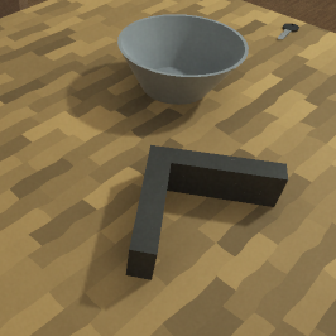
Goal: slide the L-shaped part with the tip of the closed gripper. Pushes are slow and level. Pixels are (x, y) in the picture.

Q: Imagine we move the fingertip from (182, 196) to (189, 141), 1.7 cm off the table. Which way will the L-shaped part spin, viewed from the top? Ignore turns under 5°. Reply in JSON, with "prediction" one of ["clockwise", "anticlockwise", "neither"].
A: {"prediction": "neither"}
